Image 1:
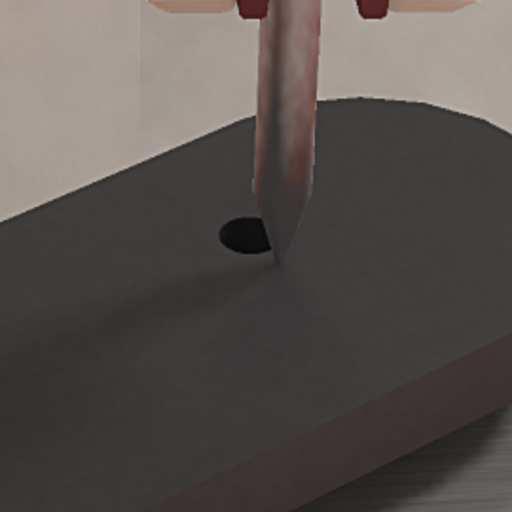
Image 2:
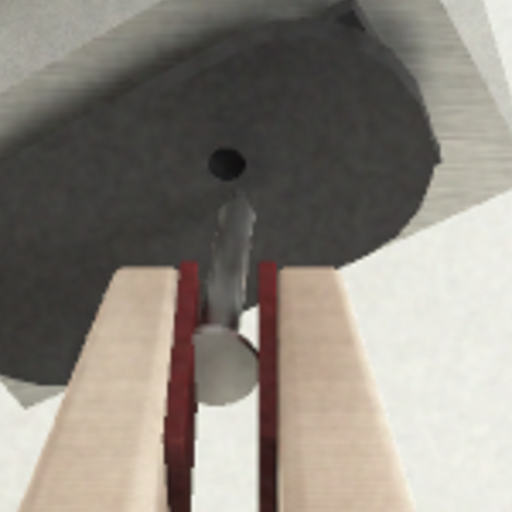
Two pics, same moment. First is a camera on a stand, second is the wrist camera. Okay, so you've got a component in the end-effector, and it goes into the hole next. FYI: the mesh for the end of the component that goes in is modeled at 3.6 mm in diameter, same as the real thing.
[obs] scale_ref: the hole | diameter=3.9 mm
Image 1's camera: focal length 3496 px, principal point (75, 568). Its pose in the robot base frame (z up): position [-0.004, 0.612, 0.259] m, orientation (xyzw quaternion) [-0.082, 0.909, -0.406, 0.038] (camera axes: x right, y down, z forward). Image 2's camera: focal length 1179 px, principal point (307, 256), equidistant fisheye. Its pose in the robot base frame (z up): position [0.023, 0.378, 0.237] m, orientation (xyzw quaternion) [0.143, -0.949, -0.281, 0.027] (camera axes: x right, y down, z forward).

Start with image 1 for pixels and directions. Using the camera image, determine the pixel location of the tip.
(279, 260)

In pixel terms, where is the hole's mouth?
(249, 235)

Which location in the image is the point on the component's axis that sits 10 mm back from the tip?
(285, 126)

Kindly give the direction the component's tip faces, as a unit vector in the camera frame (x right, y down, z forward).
[0.00, 0.74, 0.67]

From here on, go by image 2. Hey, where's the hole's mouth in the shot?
(226, 164)

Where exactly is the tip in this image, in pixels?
(240, 190)

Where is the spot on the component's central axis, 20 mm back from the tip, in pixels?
(223, 298)

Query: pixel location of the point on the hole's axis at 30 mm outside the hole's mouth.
(195, 337)

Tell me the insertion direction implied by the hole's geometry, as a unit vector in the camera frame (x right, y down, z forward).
[0.03, -0.54, 0.84]

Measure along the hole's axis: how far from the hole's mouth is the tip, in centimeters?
0.02 cm

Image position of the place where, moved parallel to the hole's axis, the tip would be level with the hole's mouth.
(240, 189)

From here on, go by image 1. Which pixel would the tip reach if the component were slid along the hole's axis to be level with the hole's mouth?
(279, 262)

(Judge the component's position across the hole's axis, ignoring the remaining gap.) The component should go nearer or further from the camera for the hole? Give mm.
Further, 2.7 mm.

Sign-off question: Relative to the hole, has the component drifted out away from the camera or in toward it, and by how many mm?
In toward the camera, 2.7 mm
